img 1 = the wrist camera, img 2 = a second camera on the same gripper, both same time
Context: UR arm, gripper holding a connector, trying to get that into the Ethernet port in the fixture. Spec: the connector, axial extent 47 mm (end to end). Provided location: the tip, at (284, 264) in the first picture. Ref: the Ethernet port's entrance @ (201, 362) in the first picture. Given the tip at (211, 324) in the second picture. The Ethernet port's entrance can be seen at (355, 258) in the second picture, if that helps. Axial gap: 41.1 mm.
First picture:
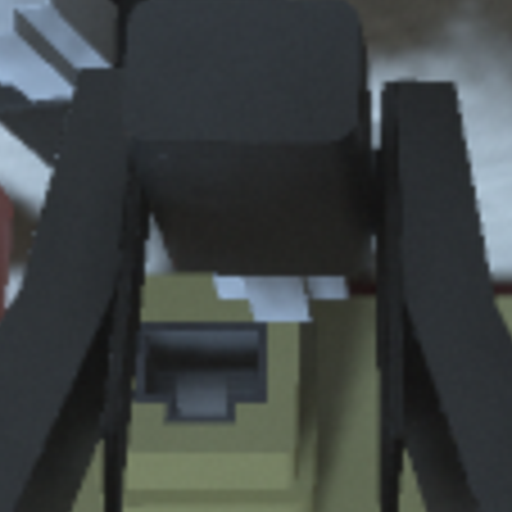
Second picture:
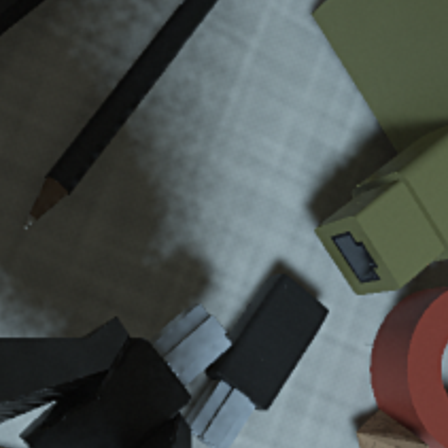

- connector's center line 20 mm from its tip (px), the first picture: (269, 191)
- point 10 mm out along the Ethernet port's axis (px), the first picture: (197, 335)
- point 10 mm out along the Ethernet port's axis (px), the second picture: (326, 281)
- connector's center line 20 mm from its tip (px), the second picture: (144, 382)
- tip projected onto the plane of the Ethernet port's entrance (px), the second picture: (340, 223)
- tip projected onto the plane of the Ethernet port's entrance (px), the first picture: (289, 387)

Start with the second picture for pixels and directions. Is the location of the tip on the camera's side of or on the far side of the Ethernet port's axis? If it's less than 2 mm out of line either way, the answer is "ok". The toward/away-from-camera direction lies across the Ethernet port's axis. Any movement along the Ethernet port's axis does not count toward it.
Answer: camera's side

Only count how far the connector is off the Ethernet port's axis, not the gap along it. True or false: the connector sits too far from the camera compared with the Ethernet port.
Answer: False

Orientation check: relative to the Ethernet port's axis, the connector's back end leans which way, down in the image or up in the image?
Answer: down

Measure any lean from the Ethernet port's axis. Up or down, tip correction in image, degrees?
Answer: Down 3°

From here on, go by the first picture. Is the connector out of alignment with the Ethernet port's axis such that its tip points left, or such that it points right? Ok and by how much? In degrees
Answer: 3° right

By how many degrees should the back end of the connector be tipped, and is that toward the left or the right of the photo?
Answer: 3°, toward the right.

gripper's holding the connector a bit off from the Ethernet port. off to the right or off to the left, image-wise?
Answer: to the right
